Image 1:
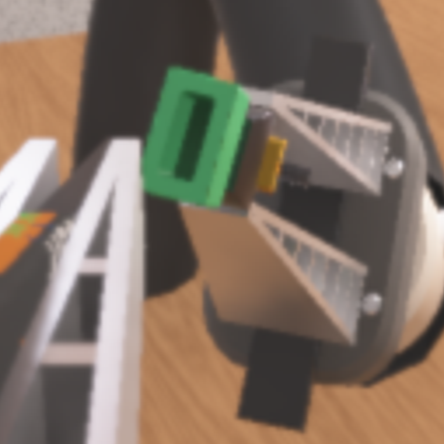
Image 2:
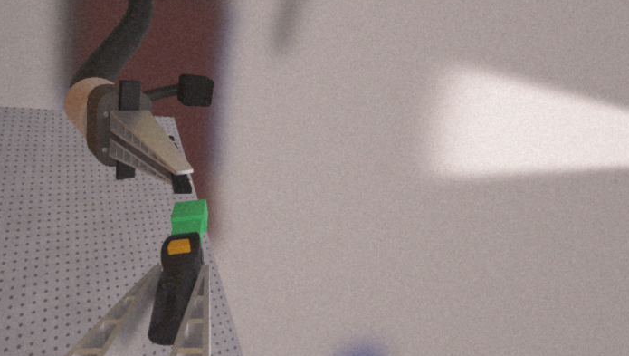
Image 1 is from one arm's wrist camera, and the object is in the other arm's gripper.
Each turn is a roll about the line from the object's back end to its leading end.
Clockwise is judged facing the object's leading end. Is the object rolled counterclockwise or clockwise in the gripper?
Clockwise

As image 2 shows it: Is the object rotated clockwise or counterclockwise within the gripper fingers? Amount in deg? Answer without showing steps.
Counterclockwise, 4°
